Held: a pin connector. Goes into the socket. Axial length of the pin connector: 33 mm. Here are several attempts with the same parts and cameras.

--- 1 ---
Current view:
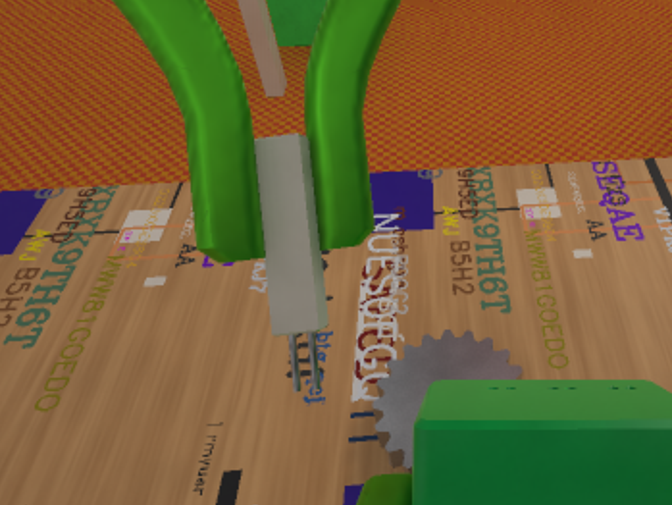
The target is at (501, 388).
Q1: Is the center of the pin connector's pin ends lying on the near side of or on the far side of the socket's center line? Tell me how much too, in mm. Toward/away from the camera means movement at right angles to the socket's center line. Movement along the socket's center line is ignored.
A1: 7 mm to the near side
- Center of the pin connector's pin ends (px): (307, 389)
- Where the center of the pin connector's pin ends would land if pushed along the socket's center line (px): (306, 402)

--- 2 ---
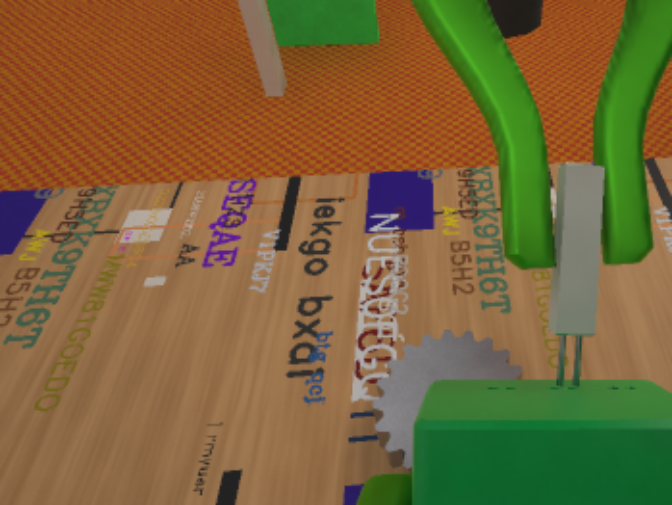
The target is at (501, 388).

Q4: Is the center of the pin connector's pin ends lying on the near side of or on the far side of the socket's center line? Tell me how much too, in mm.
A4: 2 mm to the far side
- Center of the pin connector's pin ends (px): (568, 385)
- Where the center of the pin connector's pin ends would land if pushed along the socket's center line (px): (568, 387)

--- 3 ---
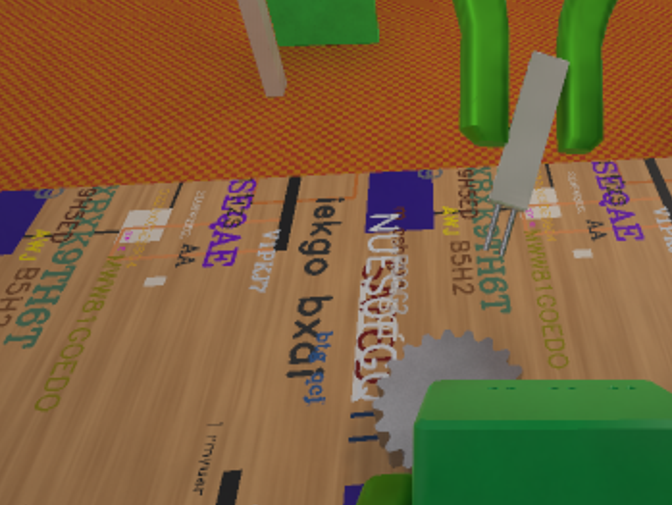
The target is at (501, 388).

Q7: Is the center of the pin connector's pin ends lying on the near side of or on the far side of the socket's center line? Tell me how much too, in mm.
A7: 2 mm to the far side
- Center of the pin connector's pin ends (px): (493, 252)
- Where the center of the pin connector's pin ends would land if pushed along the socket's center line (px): (492, 385)

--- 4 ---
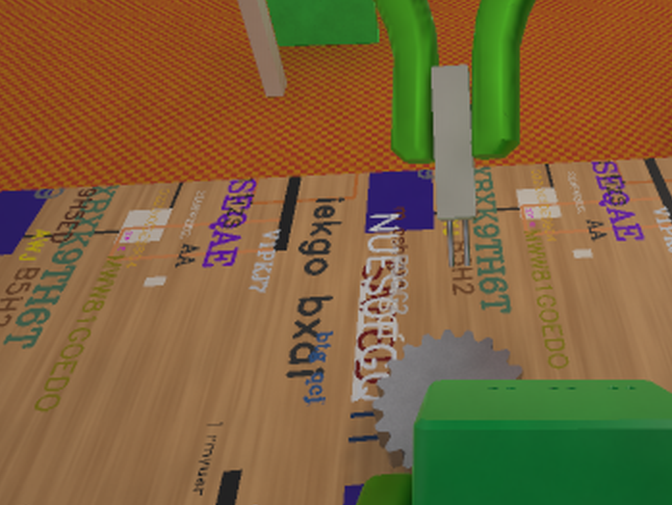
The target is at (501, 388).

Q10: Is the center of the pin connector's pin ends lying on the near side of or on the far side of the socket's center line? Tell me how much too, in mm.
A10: 5 mm to the far side
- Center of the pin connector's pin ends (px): (459, 266)
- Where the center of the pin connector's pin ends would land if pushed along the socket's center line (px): (458, 381)

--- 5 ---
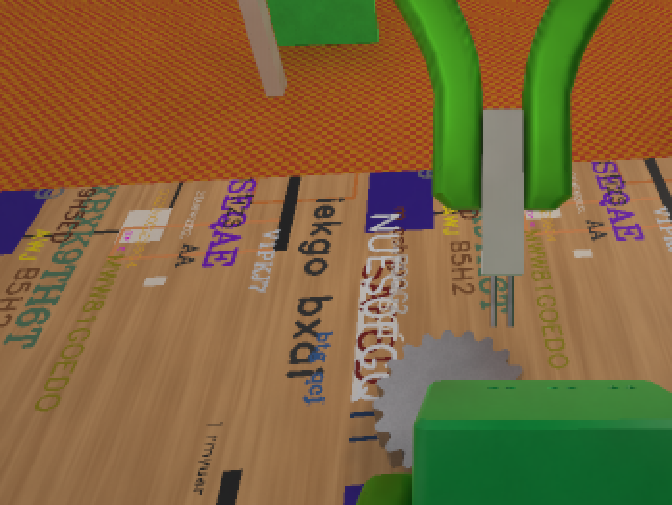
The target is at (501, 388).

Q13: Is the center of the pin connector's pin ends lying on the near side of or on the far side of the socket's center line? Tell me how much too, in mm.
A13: 0 mm
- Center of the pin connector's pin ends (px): (502, 326)
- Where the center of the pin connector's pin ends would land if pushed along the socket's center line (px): (501, 388)

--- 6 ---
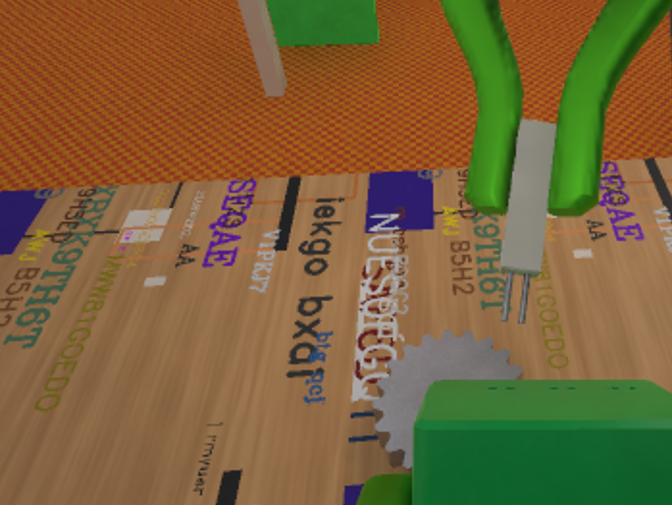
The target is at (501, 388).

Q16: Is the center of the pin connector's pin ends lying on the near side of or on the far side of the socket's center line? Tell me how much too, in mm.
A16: 0 mm
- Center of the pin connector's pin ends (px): (512, 322)
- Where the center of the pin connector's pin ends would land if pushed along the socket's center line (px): (512, 388)

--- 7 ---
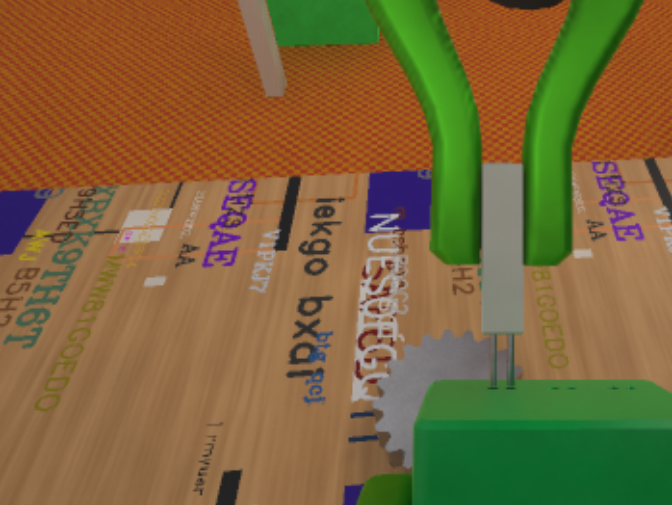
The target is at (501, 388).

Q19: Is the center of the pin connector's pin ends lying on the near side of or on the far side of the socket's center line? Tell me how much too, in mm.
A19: 0 mm
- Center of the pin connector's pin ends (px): (502, 385)
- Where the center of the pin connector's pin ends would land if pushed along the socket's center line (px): (502, 388)

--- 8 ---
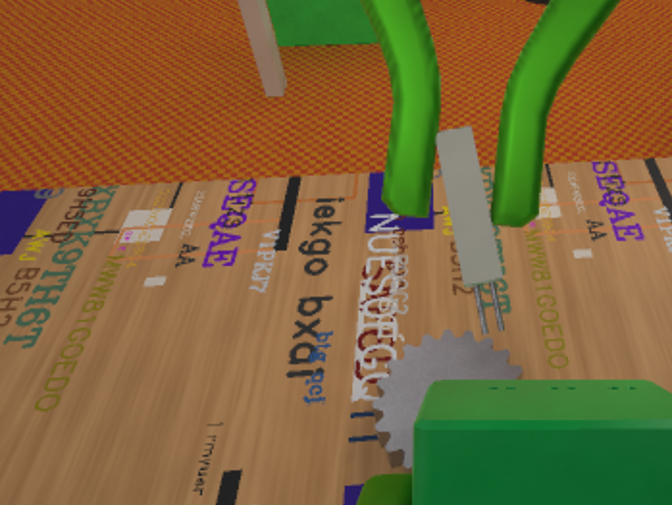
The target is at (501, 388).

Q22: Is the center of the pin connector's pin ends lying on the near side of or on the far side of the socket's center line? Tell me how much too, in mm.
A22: 3 mm to the far side
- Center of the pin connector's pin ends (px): (493, 332)
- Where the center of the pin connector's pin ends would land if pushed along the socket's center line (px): (493, 384)
